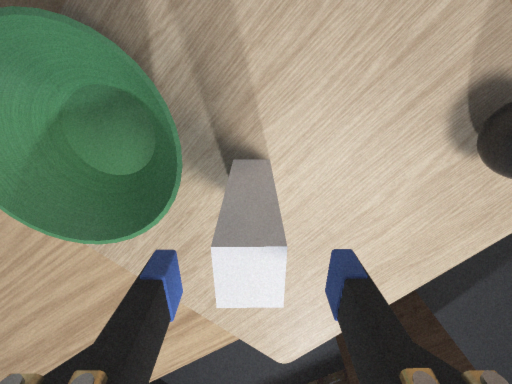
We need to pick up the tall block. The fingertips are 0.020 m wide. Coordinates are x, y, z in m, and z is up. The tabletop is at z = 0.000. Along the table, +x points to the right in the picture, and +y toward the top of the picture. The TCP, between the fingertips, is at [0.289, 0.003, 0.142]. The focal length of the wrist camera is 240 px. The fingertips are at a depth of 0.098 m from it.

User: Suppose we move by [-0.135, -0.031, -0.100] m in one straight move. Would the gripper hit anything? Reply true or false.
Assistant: true

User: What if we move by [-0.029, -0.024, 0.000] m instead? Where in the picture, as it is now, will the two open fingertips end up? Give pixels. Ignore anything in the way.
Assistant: [123, 312] and [257, 311]

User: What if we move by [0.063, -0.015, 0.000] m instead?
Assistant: [329, 297] and [466, 297]
